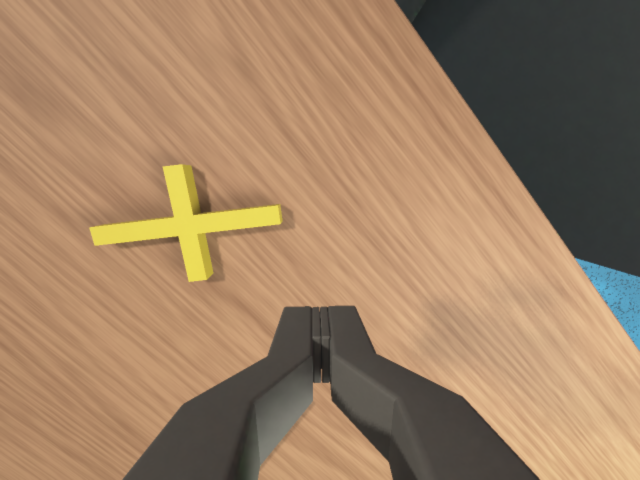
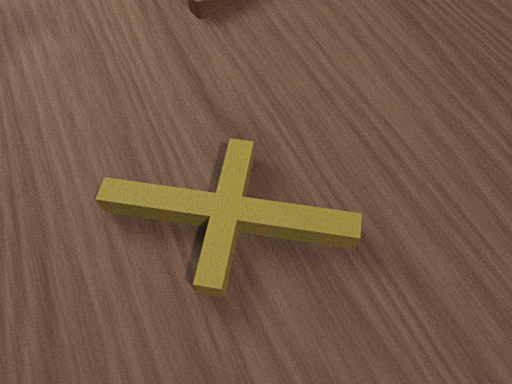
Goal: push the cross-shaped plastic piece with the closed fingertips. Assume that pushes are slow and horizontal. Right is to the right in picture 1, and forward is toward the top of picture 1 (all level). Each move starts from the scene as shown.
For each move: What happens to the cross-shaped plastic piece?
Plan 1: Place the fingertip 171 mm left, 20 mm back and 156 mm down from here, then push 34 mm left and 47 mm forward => It slides, and turns clockwise by about 20° (seen from above).
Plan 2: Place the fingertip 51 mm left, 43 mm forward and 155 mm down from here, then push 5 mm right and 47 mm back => It slides, and turns clockwise by about 25° (seen from above).
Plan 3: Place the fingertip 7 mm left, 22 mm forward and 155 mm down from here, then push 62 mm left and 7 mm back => It slides along with almost no turn.
